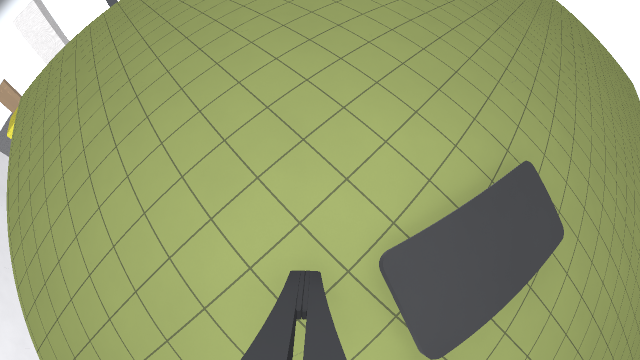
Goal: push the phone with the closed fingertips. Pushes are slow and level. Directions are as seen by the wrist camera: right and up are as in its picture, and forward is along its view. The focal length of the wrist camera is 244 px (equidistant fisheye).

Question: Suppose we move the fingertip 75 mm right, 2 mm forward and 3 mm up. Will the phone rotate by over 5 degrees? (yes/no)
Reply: no
